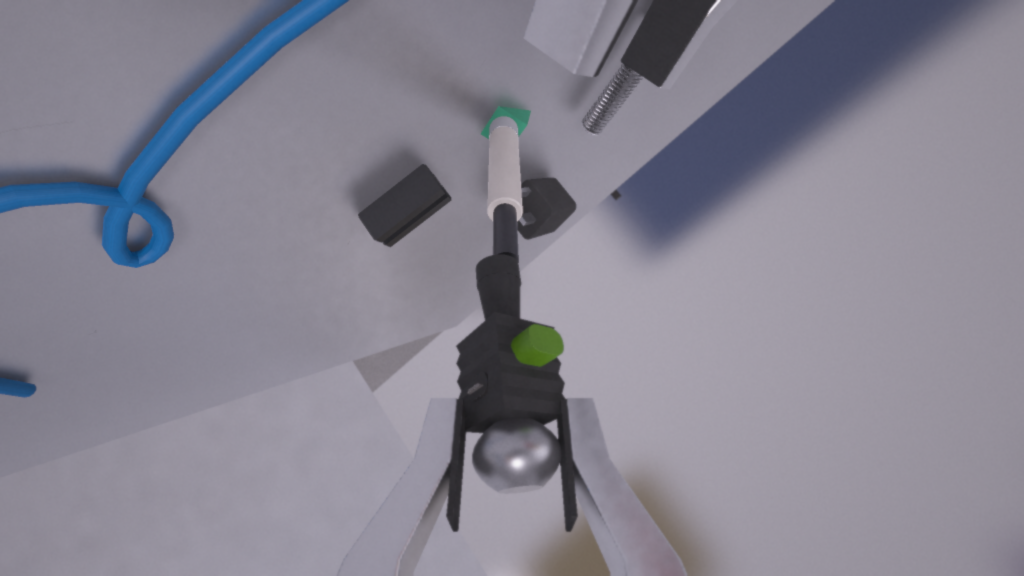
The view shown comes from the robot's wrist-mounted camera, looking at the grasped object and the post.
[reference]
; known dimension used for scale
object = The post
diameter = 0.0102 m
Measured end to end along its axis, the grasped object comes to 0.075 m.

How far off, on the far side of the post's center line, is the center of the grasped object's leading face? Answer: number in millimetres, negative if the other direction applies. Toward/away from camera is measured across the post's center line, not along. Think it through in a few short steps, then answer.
Leading end at [497, 267], post at [505, 261]
Gap along the axis ≈ 5.1 mm
Pushed straight on, it lands at [497, 257]
Its miss has a component of 3.8 px to the near side
Scale that way ≈ 1.87 px/mm
Offset = 3.8 / 1.87 = 2.0 mm
Answer: -2.0
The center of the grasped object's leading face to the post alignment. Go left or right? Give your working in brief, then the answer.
Leading end at [497, 267], post at [505, 261]
Gap along the axis ≈ 5.1 mm
Pushed straight on, it lands at [497, 257]
Its miss has a component of 8.5 px left
Scale that way ≈ 2.63 px/mm
Offset = 8.5 / 2.63 = 3.2 mm
Answer: Right
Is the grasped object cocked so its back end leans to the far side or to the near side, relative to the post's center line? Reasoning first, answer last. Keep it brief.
Leading end at [497, 267]
50 mm back along its center line: [511, 399]
If it were straight, that would be at [496, 391]
The difference has a component of 9.8 px to the far side
At about 1.55 px/mm, that's 9.8 / 1.55 = 6.3 mm
Its back end leans asin(6.3 / 50) = 7° that way, so its leading end points to the near side
Answer: Far side
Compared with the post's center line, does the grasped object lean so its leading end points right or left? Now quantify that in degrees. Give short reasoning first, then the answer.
Leading end at [497, 267]
50 mm back along its center line: [511, 399]
If it were straight, that would be at [496, 391]
The difference has a component of 14.2 px right
At about 3.38 px/mm, that's 14.2 / 3.38 = 4.2 mm
Its back end leans asin(4.2 / 50) = 5° that way, so its leading end points left
Answer: Left, 5 degrees
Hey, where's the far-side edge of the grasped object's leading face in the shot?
[497, 279]
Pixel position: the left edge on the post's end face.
[492, 261]
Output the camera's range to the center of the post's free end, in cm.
15.6 cm
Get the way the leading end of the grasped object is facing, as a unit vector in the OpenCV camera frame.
[-0.10, -0.83, 0.55]
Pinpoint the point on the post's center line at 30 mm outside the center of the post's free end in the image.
[506, 325]
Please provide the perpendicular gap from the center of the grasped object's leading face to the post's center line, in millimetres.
3.8 mm
